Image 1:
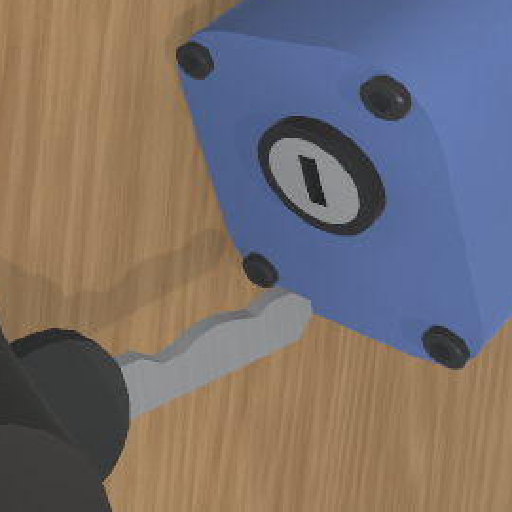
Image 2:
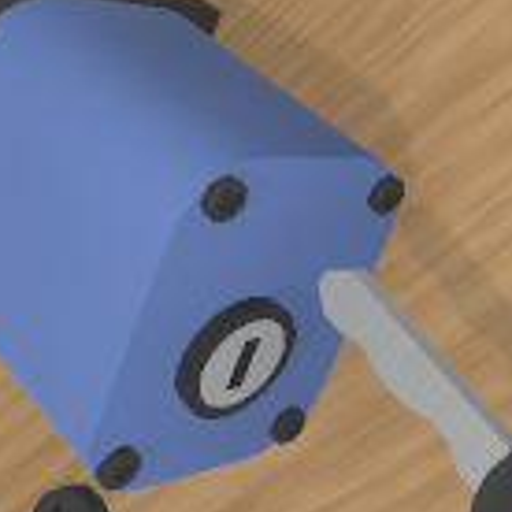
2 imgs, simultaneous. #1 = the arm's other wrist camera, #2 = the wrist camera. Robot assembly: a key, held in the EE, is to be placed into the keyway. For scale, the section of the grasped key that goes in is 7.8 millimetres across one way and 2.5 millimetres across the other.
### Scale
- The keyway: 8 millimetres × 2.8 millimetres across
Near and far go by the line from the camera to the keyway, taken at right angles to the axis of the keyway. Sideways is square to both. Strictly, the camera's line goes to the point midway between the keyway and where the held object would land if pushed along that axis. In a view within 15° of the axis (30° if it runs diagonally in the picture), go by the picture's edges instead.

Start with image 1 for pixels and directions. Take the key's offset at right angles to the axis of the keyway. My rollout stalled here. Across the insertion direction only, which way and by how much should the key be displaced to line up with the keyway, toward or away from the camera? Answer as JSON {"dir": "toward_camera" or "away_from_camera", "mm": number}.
{"dir": "toward_camera", "mm": 14.1}
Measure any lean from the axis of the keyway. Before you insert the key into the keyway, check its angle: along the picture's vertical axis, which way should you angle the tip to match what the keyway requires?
Up
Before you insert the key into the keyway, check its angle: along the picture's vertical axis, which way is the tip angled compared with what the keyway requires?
Down
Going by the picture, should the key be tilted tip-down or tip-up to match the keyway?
tip-up
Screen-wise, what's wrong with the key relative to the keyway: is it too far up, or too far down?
It's too far down on the screen.
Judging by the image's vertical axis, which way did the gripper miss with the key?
Down
